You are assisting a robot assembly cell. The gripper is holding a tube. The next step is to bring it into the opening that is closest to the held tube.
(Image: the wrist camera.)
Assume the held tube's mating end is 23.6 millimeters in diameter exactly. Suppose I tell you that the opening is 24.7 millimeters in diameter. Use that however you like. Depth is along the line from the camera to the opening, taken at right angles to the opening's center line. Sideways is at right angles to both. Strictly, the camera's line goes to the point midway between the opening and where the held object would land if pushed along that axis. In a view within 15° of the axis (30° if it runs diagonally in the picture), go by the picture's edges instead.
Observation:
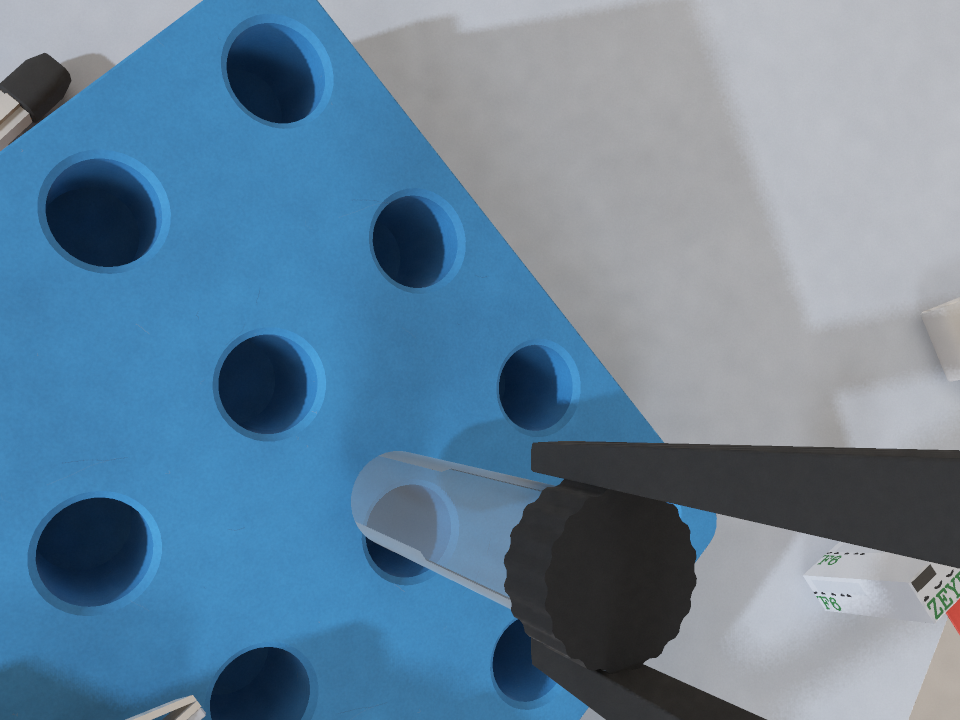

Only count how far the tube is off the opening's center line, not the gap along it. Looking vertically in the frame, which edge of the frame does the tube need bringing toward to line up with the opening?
The bottom edge

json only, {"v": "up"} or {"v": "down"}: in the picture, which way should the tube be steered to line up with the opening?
{"v": "down"}

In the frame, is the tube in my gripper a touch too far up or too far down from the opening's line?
up

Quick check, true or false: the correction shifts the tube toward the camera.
False
